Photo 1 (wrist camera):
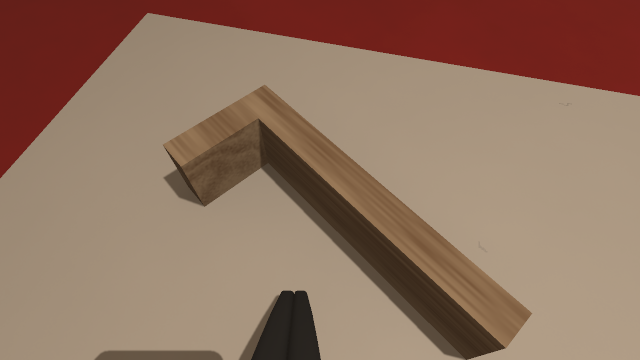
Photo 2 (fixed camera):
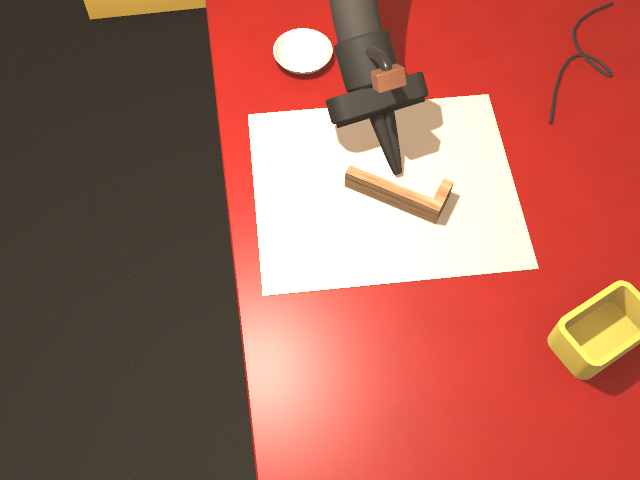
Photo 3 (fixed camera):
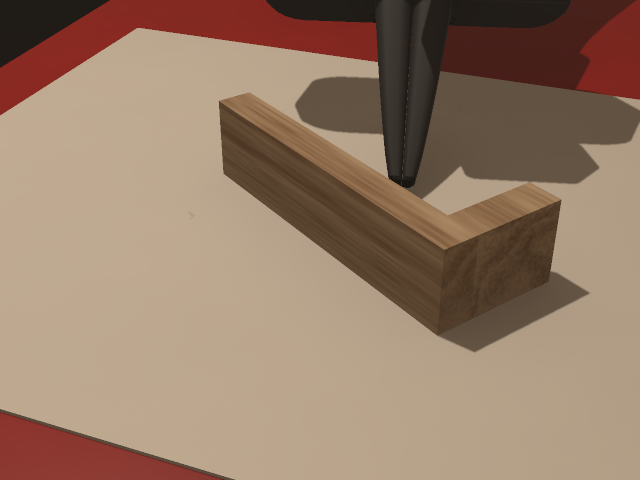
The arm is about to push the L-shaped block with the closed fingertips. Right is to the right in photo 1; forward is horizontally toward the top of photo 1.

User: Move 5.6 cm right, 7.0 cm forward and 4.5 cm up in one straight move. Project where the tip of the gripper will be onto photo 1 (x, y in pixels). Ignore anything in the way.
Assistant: (439, 81)

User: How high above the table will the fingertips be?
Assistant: 5.0 cm

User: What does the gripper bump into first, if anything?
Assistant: The L-shaped block
